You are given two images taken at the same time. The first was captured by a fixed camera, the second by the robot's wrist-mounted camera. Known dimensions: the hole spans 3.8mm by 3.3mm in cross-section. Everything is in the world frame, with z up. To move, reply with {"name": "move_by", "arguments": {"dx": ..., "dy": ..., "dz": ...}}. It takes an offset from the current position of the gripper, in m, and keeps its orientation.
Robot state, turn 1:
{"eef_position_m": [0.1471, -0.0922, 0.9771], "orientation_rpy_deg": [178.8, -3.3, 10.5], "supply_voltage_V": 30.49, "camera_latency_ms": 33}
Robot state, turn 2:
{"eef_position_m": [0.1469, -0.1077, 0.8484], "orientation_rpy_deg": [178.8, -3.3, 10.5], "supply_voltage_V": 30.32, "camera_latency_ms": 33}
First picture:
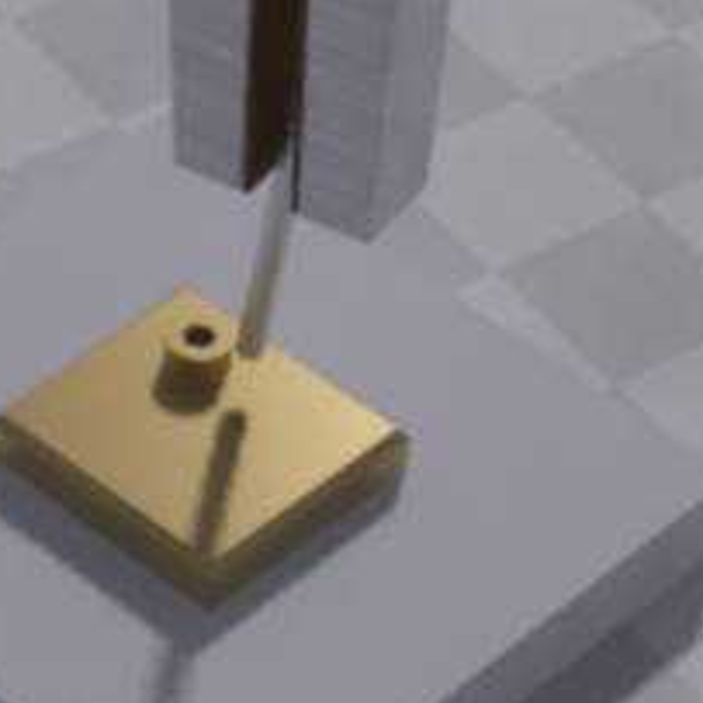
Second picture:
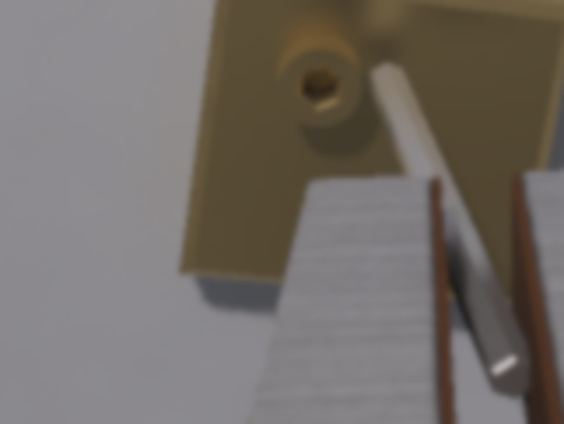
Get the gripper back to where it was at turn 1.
{"name": "move_by", "arguments": {"dx": 0.0002, "dy": 0.0155, "dz": 0.1287}}
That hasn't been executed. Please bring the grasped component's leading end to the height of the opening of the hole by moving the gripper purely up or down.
{"name": "move_by", "arguments": {"dx": 0.0000, "dy": 0.0000, "dz": -0.0003}}
